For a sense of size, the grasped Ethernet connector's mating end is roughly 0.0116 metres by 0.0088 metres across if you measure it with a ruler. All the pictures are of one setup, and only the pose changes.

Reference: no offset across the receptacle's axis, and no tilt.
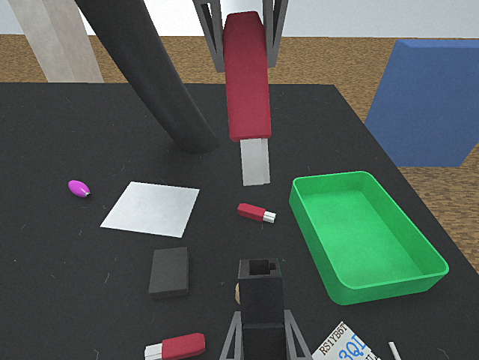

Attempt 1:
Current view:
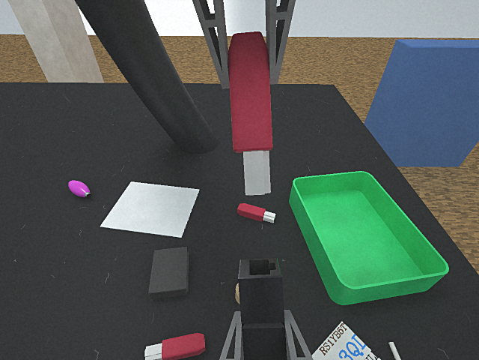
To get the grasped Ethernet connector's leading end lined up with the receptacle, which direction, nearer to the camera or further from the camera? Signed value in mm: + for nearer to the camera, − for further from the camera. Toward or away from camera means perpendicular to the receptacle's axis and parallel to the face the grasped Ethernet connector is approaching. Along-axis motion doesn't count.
3
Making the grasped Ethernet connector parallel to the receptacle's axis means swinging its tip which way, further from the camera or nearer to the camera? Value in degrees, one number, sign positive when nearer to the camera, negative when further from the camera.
-1
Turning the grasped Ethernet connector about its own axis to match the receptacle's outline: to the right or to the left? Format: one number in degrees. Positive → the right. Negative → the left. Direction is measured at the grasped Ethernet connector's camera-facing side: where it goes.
0
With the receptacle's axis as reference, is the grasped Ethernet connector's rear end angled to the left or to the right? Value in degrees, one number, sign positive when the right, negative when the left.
1
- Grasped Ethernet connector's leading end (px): (255, 193)
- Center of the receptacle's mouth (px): (259, 266)
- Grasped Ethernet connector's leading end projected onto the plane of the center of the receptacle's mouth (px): (259, 262)

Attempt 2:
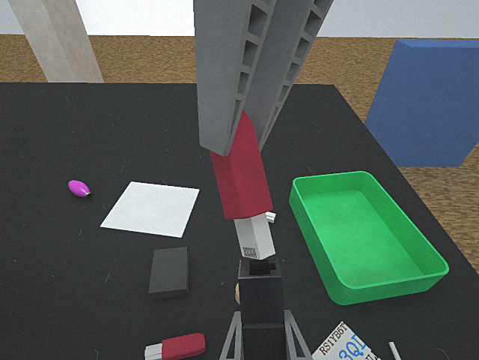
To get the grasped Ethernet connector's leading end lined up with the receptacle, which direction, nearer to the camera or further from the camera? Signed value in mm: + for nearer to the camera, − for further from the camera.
2
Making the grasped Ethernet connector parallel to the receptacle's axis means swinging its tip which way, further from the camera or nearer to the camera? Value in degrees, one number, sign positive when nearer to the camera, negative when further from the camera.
-7
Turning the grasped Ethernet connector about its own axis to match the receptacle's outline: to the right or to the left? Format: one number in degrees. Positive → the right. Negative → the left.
-36
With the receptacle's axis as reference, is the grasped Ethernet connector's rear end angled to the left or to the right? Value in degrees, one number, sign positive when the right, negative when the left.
-9
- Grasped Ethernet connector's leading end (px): (258, 255)
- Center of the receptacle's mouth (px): (259, 266)
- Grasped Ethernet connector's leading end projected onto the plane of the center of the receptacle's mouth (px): (259, 264)

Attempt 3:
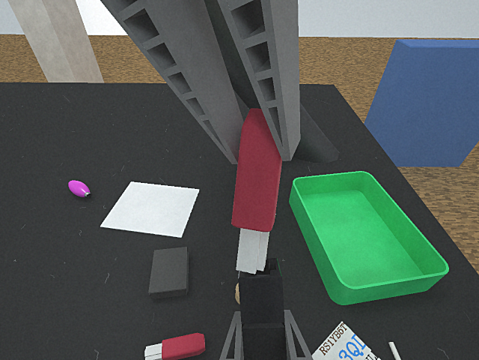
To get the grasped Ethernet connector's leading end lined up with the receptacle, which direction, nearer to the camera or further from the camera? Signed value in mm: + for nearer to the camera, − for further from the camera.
-1
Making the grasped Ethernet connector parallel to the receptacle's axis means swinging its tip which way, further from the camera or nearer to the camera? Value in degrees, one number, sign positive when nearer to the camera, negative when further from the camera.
1
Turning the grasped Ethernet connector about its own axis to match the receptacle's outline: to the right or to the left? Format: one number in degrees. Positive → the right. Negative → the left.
10
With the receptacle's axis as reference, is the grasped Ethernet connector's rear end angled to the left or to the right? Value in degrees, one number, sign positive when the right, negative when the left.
10
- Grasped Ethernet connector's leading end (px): (248, 265)
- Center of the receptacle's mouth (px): (259, 266)
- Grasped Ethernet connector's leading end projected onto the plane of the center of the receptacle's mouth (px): (249, 268)

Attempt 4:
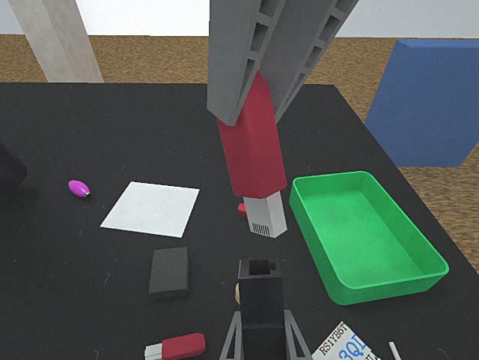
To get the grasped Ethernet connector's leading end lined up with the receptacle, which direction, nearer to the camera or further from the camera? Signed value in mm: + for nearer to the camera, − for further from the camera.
1
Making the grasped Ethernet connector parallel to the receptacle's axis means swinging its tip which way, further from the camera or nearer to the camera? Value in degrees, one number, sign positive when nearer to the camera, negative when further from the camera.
8
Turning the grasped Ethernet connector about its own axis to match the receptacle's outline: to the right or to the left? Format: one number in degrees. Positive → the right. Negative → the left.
-43
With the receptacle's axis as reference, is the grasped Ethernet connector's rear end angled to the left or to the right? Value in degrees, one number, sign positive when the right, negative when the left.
-8
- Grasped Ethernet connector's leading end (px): (268, 231)
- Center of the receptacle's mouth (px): (259, 266)
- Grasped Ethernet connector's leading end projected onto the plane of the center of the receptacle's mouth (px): (270, 264)

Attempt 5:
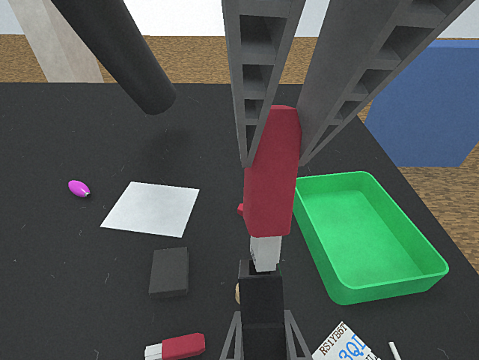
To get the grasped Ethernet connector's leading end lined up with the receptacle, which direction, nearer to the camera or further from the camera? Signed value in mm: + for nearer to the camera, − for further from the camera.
1
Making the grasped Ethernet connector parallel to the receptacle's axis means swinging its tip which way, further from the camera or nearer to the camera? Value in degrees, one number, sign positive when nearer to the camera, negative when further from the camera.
17
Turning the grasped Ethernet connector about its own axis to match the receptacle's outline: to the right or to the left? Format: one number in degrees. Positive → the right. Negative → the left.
-12
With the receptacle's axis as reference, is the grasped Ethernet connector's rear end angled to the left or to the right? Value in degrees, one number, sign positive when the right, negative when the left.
7
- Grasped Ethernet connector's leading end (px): (262, 260)
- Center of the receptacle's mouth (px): (259, 266)
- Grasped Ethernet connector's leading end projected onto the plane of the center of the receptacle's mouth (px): (262, 265)

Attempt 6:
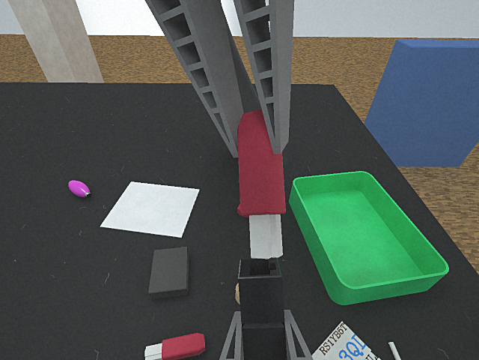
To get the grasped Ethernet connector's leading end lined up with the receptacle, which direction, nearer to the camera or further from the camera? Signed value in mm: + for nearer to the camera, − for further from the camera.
2
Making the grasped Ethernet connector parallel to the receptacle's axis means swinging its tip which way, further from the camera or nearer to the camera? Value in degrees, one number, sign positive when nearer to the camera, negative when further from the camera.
-13
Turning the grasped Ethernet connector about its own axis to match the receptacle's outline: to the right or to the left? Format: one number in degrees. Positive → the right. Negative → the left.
24
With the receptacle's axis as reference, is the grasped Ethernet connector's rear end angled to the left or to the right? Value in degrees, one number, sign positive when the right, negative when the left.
1
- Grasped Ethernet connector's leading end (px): (266, 256)
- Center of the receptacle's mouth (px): (259, 266)
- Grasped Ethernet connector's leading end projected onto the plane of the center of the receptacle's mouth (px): (266, 264)

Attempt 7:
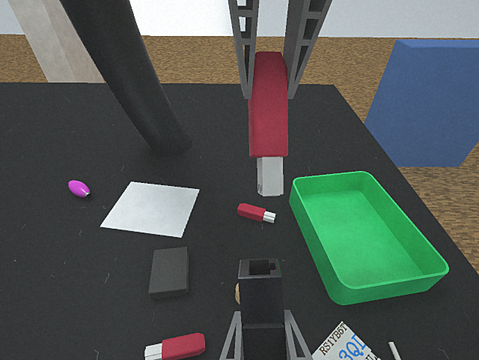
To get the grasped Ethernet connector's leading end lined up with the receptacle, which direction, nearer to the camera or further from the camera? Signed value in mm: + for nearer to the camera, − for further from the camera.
14
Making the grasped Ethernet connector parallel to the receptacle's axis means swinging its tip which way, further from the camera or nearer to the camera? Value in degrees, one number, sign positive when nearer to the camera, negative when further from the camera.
-1
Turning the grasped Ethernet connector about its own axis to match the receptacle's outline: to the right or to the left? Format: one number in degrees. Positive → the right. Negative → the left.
-8
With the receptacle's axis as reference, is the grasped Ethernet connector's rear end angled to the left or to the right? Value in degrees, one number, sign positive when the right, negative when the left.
3
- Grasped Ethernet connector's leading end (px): (268, 194)
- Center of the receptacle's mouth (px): (259, 266)
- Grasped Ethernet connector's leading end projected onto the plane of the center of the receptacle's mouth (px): (271, 251)
